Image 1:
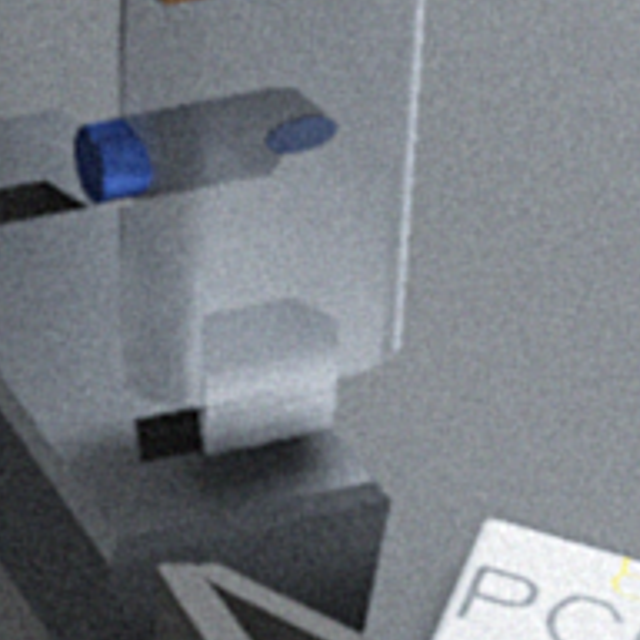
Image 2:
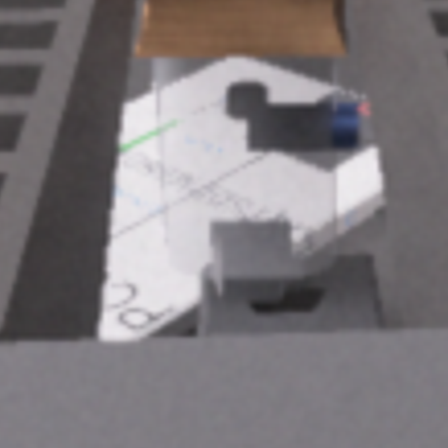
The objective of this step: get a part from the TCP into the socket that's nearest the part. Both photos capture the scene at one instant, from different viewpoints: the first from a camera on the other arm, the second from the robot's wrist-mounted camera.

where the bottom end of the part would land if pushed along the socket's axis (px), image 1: x=255, y=433

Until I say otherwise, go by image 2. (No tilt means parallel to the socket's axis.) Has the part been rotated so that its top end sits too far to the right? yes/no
yes

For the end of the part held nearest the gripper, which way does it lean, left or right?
right
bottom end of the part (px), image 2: x=251, y=290
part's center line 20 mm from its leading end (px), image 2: x=248, y=160
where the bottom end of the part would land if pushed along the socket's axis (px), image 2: x=252, y=294
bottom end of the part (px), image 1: x=256, y=427
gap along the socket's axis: 0.6 mm

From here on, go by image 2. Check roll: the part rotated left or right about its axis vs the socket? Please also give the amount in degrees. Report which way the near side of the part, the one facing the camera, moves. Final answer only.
3° left

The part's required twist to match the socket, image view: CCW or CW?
CCW

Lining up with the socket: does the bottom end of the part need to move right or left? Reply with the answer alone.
right

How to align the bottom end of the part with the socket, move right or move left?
right

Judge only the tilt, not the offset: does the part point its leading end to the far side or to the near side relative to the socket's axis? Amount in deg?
7° to the far side

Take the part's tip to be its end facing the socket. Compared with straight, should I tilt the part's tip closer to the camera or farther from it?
Closer to the camera.
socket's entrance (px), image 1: x=193, y=428
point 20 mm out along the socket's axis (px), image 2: x=275, y=160
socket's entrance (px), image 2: x=285, y=301

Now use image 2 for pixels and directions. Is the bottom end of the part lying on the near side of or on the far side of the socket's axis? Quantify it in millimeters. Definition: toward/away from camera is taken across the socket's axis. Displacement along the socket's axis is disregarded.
2.2 mm to the far side
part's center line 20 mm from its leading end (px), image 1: x=265, y=192
